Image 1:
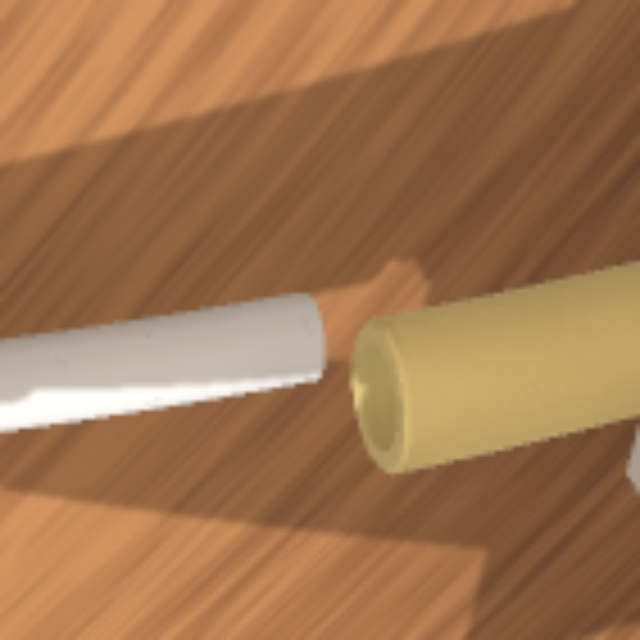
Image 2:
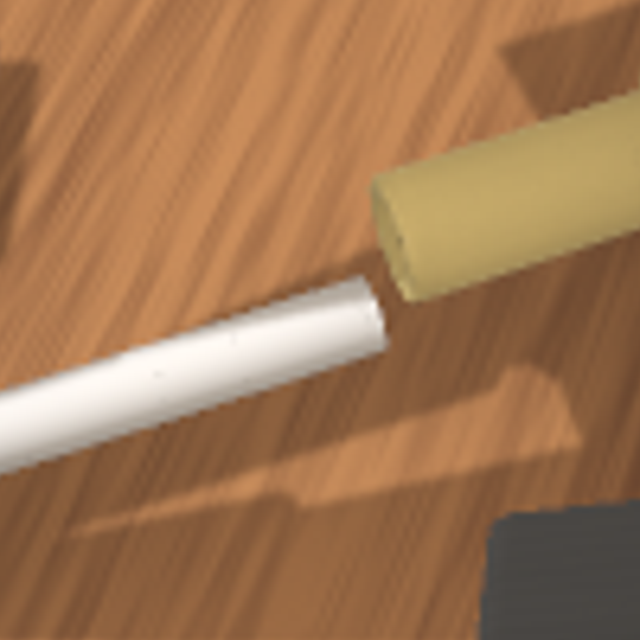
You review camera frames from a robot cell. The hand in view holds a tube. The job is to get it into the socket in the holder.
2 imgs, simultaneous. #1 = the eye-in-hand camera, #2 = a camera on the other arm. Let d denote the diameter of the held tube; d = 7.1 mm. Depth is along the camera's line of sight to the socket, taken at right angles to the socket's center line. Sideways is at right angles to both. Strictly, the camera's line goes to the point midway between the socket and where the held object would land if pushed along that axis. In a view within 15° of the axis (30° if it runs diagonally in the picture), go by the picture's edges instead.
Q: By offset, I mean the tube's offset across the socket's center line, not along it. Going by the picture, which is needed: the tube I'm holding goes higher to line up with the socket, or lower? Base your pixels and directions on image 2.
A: higher
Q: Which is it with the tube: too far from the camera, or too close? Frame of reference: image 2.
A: Too far from the camera, 6.7 mm.
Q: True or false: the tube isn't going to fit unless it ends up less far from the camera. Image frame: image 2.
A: True
